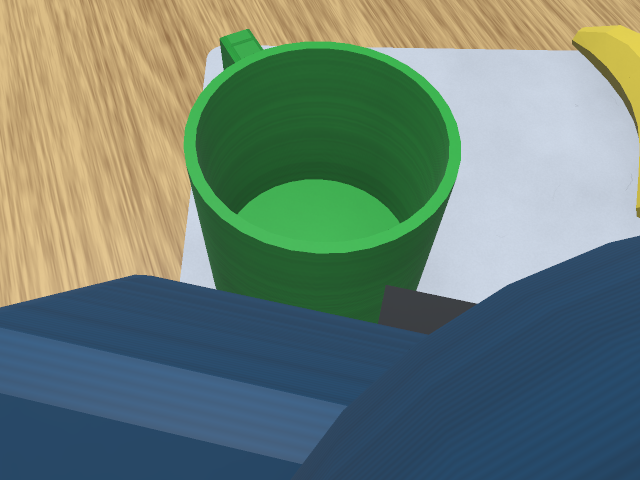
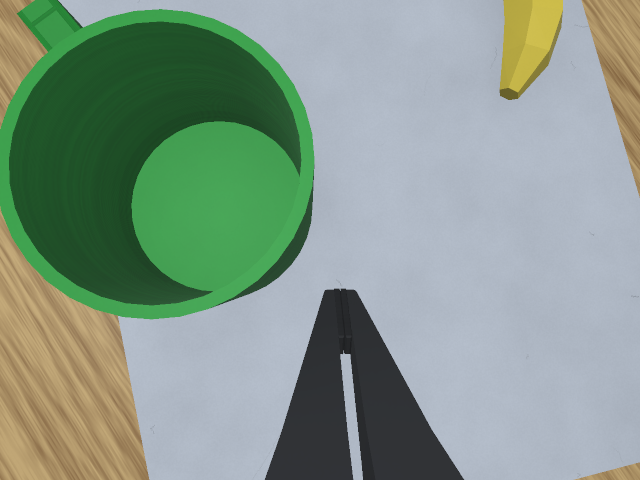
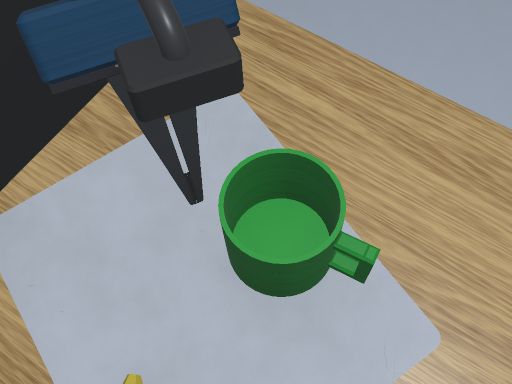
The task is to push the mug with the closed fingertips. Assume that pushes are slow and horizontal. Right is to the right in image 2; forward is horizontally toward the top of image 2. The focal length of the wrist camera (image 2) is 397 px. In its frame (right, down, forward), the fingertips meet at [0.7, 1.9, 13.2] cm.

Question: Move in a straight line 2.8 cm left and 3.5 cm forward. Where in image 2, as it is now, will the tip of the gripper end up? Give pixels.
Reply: [256, 192]

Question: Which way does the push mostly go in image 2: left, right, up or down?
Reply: up

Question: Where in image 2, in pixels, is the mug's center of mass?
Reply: [192, 181]

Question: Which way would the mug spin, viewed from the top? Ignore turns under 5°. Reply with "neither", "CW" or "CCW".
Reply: CCW

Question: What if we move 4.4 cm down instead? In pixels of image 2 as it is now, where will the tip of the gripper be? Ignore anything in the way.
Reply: [332, 290]

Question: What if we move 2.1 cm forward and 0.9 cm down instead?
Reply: [337, 236]

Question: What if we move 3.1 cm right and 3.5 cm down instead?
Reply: [407, 291]

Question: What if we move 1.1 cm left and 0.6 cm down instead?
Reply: [306, 295]

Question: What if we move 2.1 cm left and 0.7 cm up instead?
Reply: [274, 297]

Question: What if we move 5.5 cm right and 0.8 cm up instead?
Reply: [516, 297]
